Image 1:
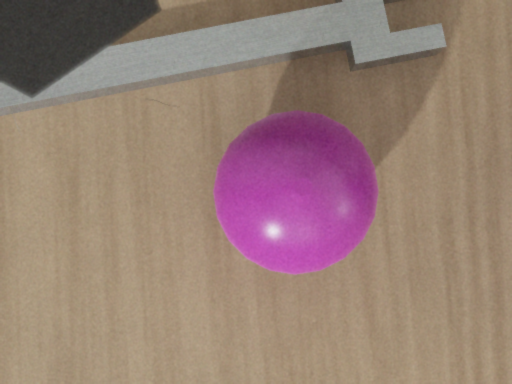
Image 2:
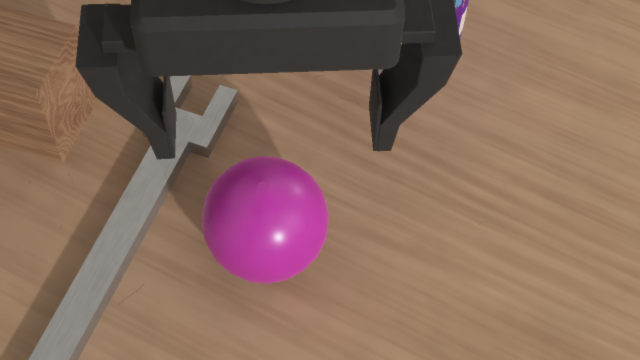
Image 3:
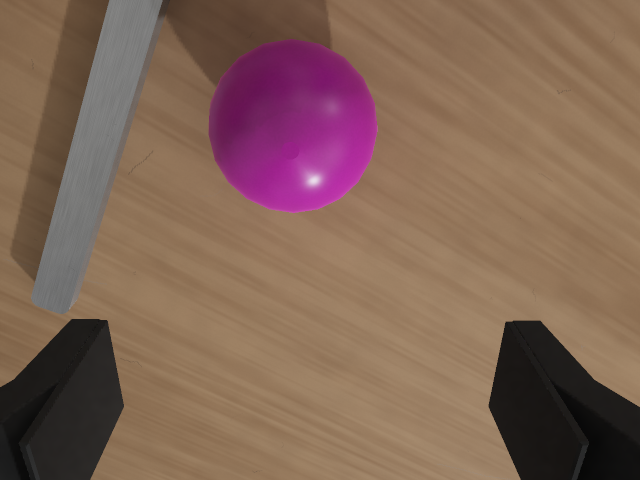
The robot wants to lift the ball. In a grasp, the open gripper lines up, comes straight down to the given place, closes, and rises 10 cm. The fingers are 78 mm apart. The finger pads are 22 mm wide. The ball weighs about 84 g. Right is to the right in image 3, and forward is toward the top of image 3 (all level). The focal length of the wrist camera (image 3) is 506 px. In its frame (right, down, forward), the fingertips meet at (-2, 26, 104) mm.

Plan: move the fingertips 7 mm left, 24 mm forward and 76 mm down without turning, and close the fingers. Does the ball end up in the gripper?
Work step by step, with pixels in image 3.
Open fingertips: (163, 151) and (405, 154)
Their height above the table: 69 mm
Way in: clear.
Between the pads: nothing. They close 4 mm short of it.
Answer: No.
